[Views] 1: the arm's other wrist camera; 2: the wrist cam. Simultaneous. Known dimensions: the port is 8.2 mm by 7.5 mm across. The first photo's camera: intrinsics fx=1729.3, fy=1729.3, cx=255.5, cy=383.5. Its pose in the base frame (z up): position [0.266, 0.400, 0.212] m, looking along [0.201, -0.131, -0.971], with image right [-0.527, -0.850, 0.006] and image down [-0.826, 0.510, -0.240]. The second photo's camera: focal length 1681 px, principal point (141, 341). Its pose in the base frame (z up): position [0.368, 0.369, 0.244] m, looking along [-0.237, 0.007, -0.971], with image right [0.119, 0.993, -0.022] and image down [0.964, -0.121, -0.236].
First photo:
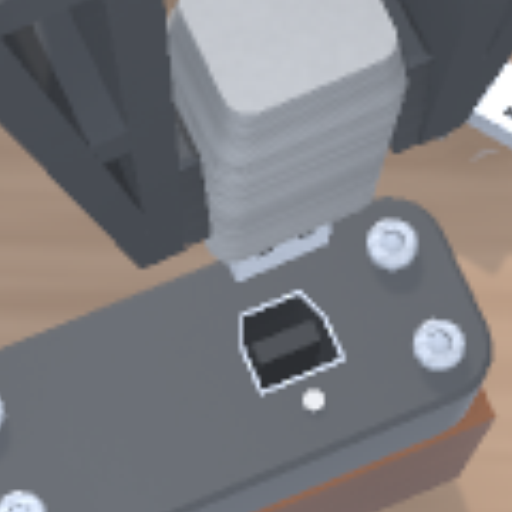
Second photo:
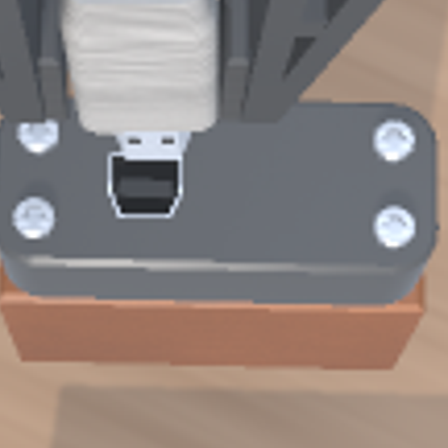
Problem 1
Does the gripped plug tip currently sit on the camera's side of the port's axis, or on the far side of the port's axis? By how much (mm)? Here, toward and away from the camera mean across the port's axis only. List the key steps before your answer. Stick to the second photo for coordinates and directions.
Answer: The second photo: tip at (153, 128), port at (145, 186)
The first photo: tip at (263, 224), port at (286, 339)
Let g be the gap along the axis, d the offset away from the second photo's camera, and s the offset to the right in the second photo
s ≈ 1.2 mm
In the second photo it looks 6.0 mm out along the axis: 0.33 g + 0.95 d - 0.01 s = 6.0
In the first photo it looks 9.1 mm out along the axis: 0.27 g - 0.81 d - 0.52 s = 9.1
Solving: g = 26.9 mm, d = -3.0 mm
Answer: Camera's side, 3.0 mm
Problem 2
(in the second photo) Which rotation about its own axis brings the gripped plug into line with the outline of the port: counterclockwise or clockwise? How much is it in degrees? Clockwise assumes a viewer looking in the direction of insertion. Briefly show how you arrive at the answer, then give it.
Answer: Across its tip, its midline runs from (114, 128) to (191, 127)
Matched to the port, that would run from (115, 127) to (191, 128)
So it's rolled about 2° counterclockwise
Answer: Clockwise, 2°
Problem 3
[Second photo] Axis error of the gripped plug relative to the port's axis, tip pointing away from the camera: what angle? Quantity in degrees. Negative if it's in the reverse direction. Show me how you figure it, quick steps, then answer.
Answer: If it were straight, the gripped plug would be seen about 21° from end-on
It's seen about 22° from end-on
Its top leans 22 - 21 = 1° away from the camera, so its tip points towards the camera
Answer: -1
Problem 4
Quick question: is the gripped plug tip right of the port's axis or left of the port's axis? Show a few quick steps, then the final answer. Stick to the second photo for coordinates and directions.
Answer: Tip at (153, 128), port at (145, 186)
Gap along the axis ≈ 27.4 mm
Pushed straight in, it lands at (156, 209)
Its miss has a component of 10.1 px right
Scale that way ≈ 8.31 px/mm
Offset = 10.1 / 8.31 = 1.2 mm
Answer: Right
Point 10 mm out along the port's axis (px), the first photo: (289, 310)
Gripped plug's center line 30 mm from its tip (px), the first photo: (281, 75)
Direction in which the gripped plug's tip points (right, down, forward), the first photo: [-0.03, 0.23, 0.97]
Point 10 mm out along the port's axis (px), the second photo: (143, 157)
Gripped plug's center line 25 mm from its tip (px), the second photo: (142, 23)
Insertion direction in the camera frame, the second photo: [0.02, 0.24, 0.97]
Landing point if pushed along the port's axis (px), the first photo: (260, 318)
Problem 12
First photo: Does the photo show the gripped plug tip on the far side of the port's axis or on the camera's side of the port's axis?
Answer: Far side
